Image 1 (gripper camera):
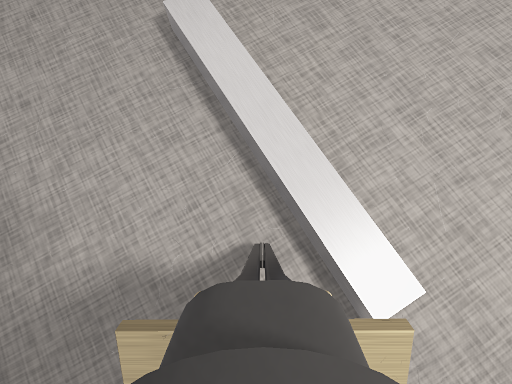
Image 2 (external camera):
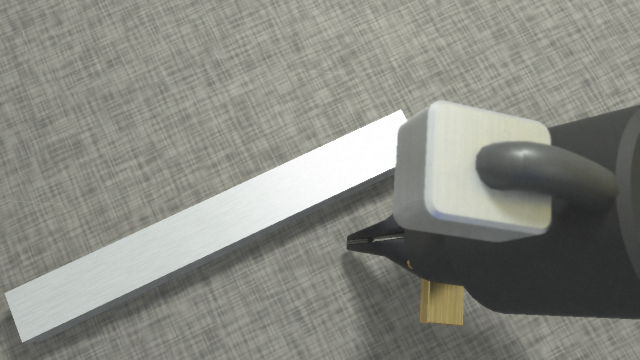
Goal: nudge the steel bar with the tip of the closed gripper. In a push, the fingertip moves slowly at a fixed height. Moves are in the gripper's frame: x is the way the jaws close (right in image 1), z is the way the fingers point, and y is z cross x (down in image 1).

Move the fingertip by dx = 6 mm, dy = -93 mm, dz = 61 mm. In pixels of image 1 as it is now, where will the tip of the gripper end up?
[269, 84]

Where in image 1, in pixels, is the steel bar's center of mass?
[268, 129]

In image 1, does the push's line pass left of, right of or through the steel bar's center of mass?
Through it

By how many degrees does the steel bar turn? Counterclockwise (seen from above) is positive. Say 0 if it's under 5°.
0

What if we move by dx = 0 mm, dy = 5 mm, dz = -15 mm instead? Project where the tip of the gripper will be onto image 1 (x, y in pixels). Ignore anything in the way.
[262, 266]
